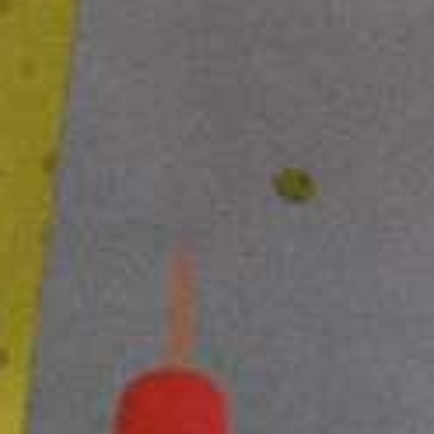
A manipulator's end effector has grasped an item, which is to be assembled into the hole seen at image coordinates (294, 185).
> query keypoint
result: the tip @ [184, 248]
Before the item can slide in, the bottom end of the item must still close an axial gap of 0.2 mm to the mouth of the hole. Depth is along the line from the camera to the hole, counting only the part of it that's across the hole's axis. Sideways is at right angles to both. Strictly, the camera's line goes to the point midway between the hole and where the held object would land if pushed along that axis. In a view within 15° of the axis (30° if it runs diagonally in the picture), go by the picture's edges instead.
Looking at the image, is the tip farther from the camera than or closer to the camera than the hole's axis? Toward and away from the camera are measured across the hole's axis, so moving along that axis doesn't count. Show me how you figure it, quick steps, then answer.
Tip at [184, 248], hole at [294, 185]
Gap along the axis ≈ 0.2 mm
Pushed straight in, it lands at [185, 247]
Its miss has a component of 101.4 px farther from the camera
Scale that way ≈ 7.53 px/mm
Offset = 101.4 / 7.53 = 13.5 mm
=> farther
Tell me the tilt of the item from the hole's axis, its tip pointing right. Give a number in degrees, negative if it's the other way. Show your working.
Tip at [184, 248]
30 mm back along its center line: [172, 409]
If it were straight, that would be at [95, 417]
The difference has a component of 66.3 px right
At about 10.91 px/mm, that's 66.3 / 10.91 = 6.1 mm
Its tail end leans asin(6.1 / 30) = 12° that way, so its tip points left
=> -12
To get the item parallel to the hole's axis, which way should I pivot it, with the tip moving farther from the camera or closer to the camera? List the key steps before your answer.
Tip at [184, 248]
30 mm back along its center line: [172, 409]
If it were straight, that would be at [95, 417]
The difference has a component of 31.5 px closer to the camera
At about 7.91 px/mm, that's 31.5 / 7.91 = 4.0 mm
Its tail end leans asin(4.0 / 30) = 8° that way, so its tip points farther from the camera
=> closer
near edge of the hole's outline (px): [302, 170]
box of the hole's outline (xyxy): [273, 168, 314, 203]
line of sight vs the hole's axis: 34 deg
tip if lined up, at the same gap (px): [293, 186]
